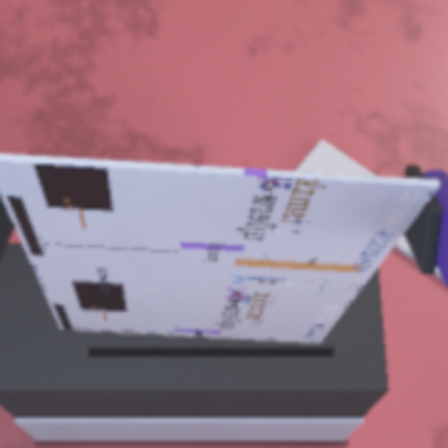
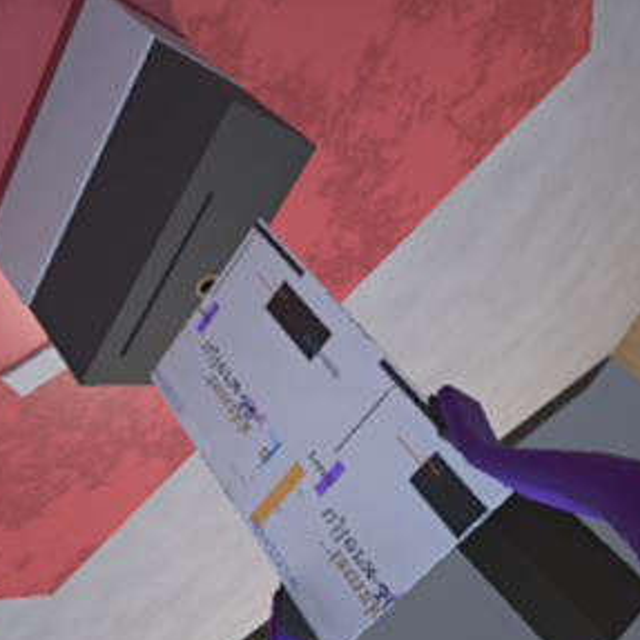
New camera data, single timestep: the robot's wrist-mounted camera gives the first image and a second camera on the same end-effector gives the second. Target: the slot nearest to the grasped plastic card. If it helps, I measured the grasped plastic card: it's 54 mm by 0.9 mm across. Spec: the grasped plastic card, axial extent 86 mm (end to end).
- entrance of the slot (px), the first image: [210, 351]
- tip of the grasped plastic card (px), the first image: [190, 334]
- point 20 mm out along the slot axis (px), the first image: [211, 328]
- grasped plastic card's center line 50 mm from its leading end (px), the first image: [201, 261]
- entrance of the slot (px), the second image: [165, 279]
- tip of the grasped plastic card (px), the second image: [202, 301]
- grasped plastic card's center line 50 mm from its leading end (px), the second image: [311, 444]
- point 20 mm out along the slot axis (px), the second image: [203, 323]
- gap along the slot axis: 1.60 cm
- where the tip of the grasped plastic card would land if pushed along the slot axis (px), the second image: [171, 266]
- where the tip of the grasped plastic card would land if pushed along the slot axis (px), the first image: [192, 352]
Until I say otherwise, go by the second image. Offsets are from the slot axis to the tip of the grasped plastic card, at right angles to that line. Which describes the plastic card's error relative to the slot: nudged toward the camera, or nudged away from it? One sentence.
It's nudged toward the camera.
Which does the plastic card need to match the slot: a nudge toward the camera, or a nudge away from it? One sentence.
It needs a nudge away from the camera.
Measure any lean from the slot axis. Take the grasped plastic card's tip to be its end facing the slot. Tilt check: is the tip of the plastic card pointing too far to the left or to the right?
right
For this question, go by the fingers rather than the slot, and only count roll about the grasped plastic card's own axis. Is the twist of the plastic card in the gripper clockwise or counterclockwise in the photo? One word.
clockwise
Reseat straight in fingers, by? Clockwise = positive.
-2°
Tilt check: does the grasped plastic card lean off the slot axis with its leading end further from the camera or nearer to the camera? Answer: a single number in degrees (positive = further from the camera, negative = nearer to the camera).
0
